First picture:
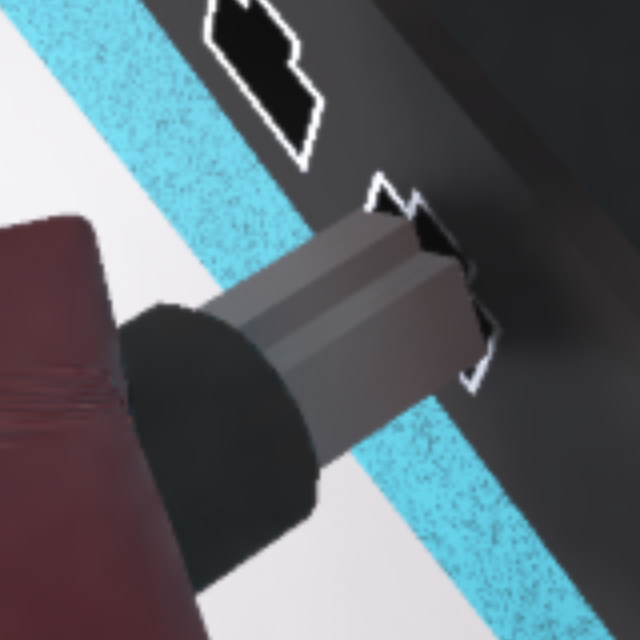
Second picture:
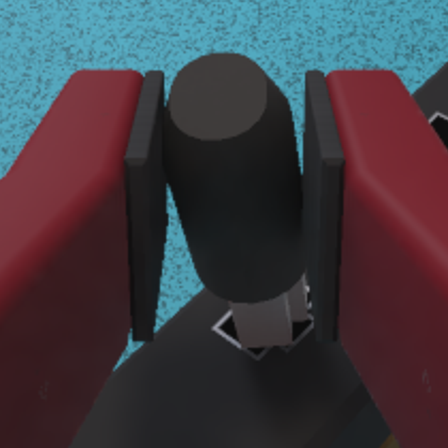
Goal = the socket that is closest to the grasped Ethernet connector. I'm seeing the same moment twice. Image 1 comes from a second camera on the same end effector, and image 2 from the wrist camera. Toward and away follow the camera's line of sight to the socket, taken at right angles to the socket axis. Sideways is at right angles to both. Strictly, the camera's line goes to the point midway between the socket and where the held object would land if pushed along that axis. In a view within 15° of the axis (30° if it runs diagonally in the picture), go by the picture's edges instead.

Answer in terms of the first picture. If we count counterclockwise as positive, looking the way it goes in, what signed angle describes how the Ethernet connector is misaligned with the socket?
42°
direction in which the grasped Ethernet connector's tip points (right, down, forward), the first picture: [0.80, -0.39, 0.45]
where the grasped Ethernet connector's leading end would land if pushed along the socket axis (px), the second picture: [266, 311]
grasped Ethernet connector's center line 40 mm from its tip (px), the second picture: [222, 113]
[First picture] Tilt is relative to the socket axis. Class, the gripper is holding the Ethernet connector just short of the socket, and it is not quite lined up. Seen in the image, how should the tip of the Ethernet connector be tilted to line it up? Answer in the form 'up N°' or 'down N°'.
down 6°
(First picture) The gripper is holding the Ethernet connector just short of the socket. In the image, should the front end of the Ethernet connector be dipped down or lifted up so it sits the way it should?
down
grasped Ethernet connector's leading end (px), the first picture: [413, 289]
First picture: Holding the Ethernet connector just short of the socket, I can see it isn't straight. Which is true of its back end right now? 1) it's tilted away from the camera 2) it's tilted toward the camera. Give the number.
2
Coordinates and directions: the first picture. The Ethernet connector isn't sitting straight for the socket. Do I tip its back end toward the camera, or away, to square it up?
Away
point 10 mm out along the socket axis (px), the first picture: [294, 345]
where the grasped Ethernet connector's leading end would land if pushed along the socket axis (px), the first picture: [425, 283]
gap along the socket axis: 0.10 cm
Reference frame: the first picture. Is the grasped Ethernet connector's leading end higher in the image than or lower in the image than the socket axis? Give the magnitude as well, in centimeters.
lower, 0.01 cm
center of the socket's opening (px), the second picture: [267, 312]
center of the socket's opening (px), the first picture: [425, 281]
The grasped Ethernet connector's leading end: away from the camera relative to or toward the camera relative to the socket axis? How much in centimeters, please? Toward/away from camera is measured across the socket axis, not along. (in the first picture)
away, 0.01 cm
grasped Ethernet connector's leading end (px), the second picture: [265, 307]
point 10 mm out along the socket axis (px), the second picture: [262, 264]
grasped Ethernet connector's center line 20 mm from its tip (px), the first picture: [167, 448]
